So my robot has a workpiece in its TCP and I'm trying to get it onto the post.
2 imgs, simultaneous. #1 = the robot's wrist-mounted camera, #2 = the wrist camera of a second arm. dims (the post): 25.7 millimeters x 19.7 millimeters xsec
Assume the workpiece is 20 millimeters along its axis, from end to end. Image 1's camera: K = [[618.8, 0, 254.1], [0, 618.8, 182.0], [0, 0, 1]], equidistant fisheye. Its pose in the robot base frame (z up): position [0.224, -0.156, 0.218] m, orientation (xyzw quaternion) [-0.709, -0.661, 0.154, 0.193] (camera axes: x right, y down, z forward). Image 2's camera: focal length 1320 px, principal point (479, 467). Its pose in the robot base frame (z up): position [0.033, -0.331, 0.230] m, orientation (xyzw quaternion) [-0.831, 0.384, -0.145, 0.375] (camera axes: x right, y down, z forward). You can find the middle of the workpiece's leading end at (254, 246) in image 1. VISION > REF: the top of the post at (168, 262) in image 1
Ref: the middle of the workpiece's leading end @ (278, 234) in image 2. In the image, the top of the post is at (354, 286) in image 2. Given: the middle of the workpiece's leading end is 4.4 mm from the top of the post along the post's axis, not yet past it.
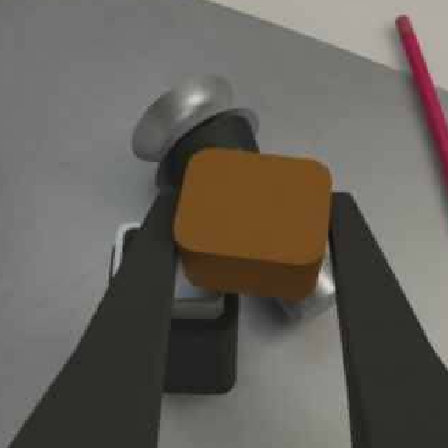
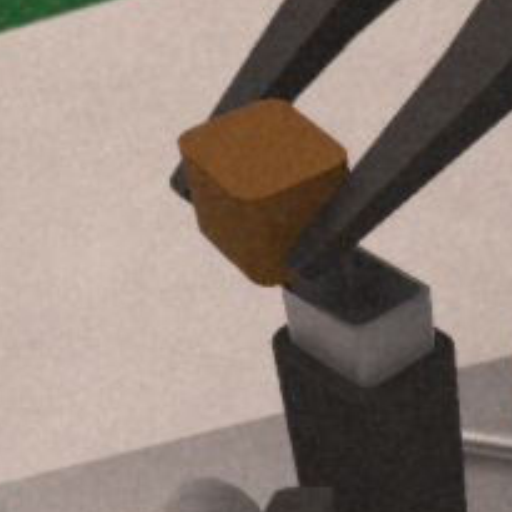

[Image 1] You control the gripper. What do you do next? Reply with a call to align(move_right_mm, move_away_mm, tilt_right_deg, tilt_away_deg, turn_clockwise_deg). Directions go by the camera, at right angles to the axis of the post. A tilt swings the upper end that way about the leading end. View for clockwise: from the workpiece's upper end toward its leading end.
align(-20.0, -0.6, 2, -3, -8)
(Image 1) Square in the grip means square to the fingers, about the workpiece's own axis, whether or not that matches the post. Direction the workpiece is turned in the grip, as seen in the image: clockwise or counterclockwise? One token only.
clockwise
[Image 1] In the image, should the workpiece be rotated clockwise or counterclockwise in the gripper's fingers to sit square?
counterclockwise
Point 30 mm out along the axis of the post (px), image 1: (154, 204)
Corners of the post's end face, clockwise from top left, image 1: (118, 222), (224, 224), (222, 303), (110, 300)
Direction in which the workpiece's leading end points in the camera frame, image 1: [0.00, 0.52, 0.86]
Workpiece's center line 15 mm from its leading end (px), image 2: (265, 169)
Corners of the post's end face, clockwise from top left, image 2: (274, 282), (351, 240), (436, 290), (358, 335)
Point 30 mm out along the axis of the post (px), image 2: (336, 147)
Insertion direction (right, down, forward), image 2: [0.05, 0.74, 0.68]
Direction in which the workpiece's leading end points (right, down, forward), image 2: [0.05, 0.69, 0.72]
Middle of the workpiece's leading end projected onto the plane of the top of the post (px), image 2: (281, 253)
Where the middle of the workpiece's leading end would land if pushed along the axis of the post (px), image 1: (253, 253)
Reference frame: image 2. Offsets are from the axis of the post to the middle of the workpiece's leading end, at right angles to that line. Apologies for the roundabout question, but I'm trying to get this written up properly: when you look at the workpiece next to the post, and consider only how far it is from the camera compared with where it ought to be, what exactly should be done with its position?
Move it closer to the camera
